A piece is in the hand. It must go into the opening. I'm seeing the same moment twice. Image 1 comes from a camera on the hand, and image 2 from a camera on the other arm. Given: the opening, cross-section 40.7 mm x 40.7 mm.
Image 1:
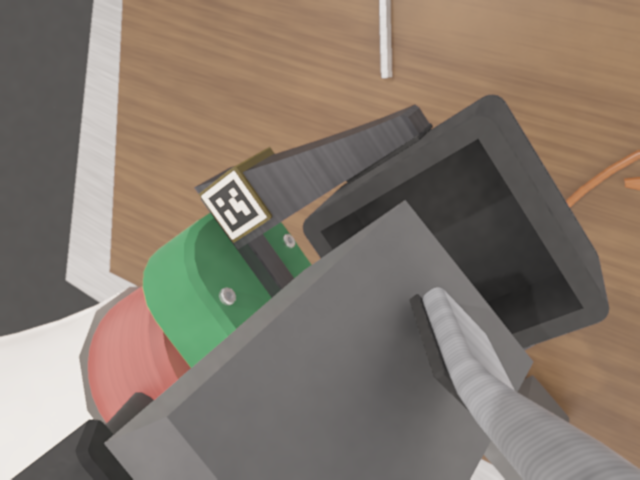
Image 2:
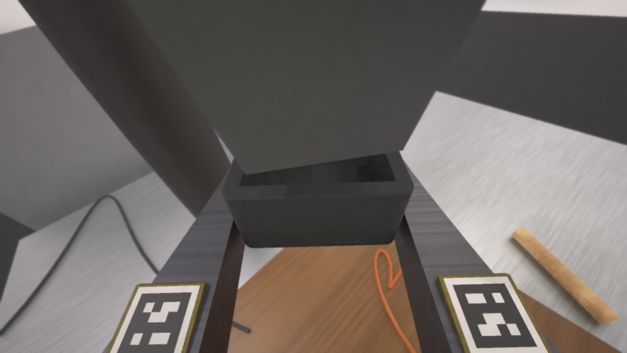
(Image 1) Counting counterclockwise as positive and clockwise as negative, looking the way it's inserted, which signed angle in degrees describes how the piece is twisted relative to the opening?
7°
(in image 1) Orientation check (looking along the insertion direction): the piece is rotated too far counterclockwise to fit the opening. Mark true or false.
True
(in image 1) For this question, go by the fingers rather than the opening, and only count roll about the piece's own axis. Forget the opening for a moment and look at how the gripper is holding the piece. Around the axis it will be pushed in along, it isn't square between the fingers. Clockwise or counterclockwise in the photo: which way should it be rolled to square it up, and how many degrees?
counterclockwise, 2 degrees
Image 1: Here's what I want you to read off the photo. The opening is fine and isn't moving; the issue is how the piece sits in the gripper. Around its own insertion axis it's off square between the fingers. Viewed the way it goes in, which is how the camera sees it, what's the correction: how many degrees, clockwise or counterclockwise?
2 degrees counterclockwise
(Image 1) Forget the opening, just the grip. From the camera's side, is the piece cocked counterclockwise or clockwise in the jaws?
clockwise
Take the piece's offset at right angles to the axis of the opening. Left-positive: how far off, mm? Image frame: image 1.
3.9 mm
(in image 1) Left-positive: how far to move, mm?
-3.9 mm
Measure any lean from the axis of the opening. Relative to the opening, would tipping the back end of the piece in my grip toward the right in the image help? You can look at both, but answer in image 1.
Yes
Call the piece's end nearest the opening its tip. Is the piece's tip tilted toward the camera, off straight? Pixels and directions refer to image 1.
Yes.
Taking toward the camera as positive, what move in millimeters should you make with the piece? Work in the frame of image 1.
4.4 mm
